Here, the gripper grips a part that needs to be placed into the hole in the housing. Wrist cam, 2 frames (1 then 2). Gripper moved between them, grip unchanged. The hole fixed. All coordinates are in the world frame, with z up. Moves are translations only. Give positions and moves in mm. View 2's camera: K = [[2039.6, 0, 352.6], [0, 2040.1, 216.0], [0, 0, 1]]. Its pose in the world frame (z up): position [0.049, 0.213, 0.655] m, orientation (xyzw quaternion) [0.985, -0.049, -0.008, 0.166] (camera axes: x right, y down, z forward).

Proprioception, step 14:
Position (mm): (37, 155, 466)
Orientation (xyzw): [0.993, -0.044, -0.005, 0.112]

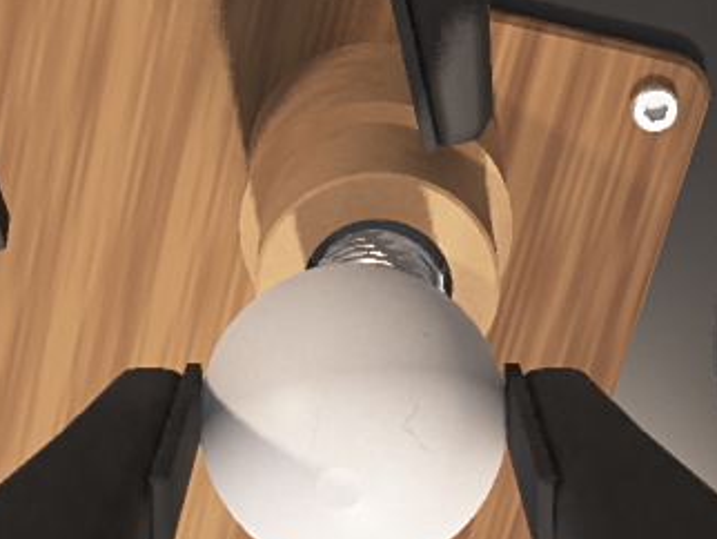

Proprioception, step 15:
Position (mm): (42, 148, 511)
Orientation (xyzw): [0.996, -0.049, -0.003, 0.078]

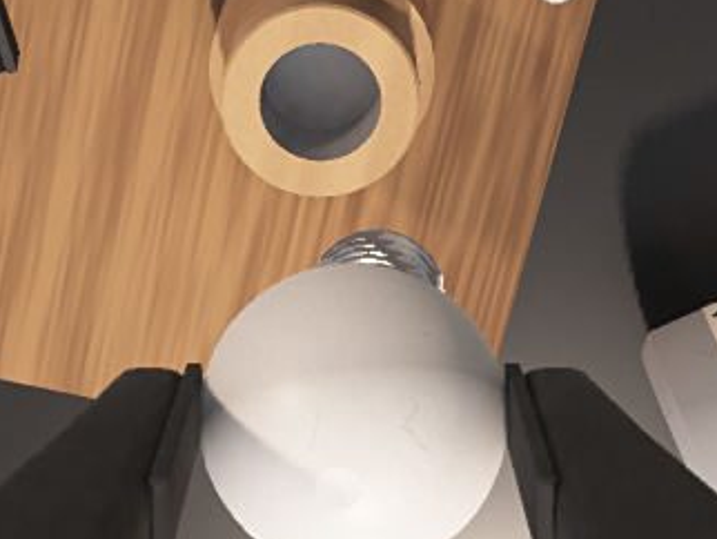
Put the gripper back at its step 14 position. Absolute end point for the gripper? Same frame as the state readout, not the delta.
(37, 155, 466)
